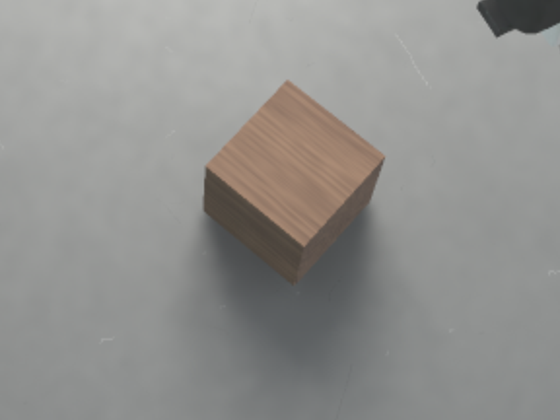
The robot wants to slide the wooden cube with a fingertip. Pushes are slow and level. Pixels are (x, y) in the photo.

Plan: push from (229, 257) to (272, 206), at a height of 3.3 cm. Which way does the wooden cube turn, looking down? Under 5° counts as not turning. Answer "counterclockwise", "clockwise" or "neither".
neither
